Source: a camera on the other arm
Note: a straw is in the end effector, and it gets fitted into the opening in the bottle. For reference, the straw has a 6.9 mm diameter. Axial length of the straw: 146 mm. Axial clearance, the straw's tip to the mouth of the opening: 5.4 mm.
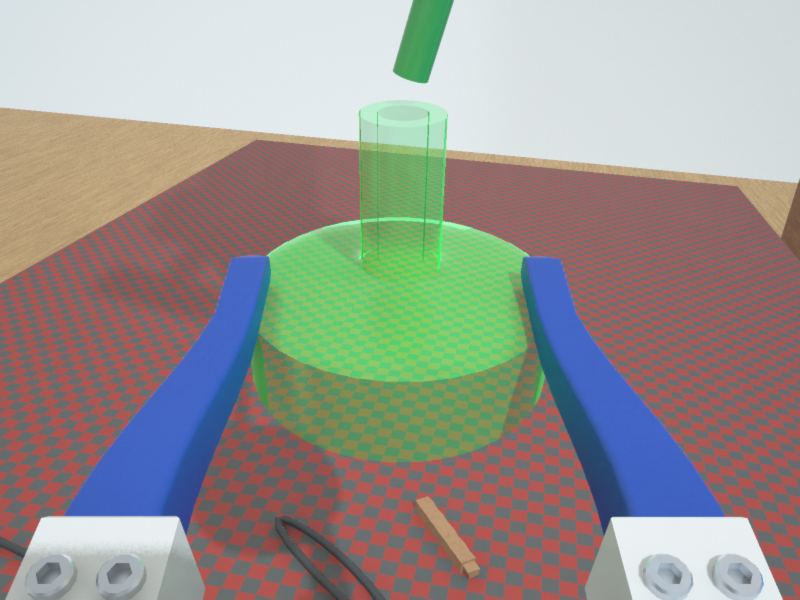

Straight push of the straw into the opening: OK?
Not yet. Swing the straw's rear end 16 degrees left, pivoting on its leading end. Move the straw 1.2 mm left and 4.7 mm to the near side. Then push it straight in.
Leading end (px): [410, 75]
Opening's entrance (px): [403, 112]
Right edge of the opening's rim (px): [429, 113]
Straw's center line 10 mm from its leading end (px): [427, 20]
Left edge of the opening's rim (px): [377, 112]
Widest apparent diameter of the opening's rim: 52 px
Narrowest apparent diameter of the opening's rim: 16 px
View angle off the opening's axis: 73 degrees
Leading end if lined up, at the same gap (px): [403, 82]
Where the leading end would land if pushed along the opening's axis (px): [409, 105]
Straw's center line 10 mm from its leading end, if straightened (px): [411, 17]
